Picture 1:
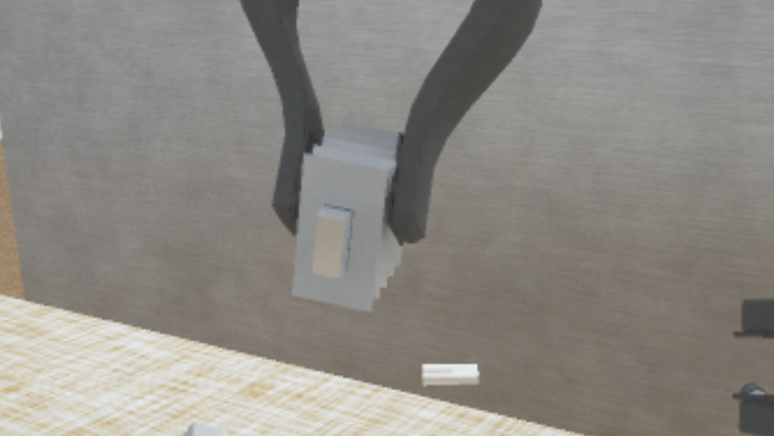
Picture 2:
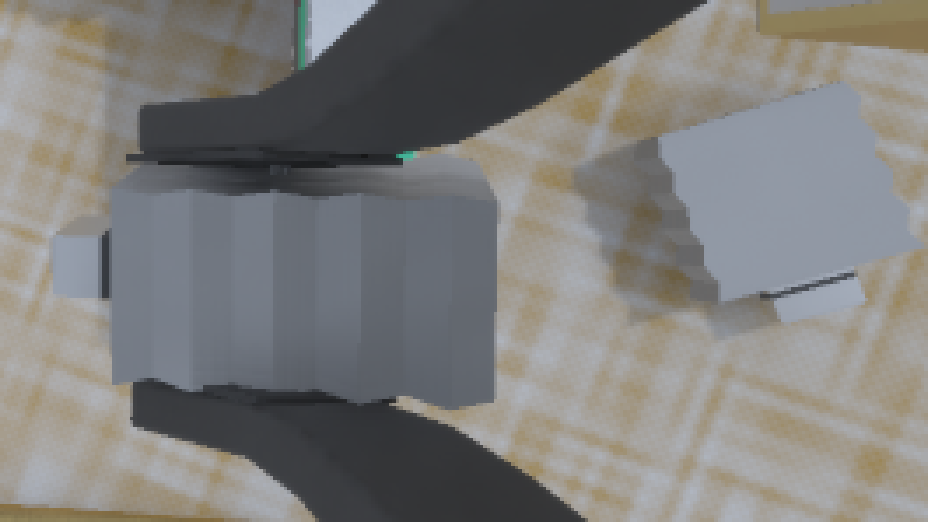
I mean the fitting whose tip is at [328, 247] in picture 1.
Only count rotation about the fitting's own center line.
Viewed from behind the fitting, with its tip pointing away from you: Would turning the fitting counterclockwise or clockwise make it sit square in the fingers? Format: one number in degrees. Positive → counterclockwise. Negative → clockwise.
-9

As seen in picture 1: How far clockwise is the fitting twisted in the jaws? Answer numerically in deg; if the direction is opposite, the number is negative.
9

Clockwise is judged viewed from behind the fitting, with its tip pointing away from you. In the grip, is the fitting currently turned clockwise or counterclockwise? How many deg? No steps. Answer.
9 degrees counterclockwise
